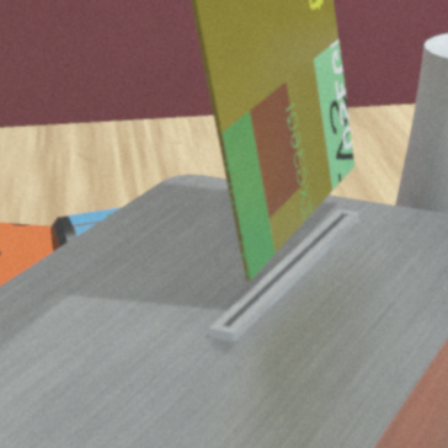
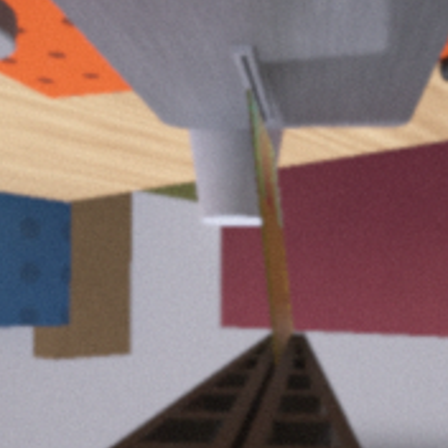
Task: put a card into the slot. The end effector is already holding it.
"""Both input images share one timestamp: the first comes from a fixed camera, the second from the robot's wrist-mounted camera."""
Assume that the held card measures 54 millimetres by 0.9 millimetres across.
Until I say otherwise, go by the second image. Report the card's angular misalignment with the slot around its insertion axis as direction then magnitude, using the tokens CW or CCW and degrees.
CCW 1.6
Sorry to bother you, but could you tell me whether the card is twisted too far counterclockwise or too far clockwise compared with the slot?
Counterclockwise
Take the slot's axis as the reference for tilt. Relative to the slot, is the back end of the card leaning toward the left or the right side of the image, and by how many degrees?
Toward the right side, 6.4 degrees
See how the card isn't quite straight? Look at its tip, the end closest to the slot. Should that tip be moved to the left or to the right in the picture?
Right
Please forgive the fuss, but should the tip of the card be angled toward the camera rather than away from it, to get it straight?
Yes
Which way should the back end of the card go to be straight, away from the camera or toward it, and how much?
Away from the camera, 3.9 degrees.
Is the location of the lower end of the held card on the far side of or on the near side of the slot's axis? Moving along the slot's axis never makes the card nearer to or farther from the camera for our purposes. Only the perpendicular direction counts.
far side
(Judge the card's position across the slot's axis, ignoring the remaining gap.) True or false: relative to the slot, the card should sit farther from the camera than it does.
False
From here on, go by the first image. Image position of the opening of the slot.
[291, 264]
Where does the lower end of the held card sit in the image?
[306, 218]
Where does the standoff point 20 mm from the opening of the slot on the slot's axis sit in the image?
[289, 164]
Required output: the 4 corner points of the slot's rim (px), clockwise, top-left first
[224, 323], [340, 214], [346, 215], [231, 324]
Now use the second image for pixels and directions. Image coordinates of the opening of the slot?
[256, 94]
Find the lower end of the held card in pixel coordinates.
[262, 124]
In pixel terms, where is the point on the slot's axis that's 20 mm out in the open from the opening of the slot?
[255, 165]
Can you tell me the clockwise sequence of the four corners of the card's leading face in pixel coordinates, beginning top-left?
[247, 90], [250, 89], [273, 150], [271, 150]
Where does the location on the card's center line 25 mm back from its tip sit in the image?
[271, 206]
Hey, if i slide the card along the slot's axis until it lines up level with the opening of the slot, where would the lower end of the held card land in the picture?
[262, 105]
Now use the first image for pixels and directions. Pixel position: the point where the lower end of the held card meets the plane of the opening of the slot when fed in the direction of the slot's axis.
[306, 245]
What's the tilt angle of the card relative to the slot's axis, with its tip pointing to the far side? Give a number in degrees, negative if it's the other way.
0.0
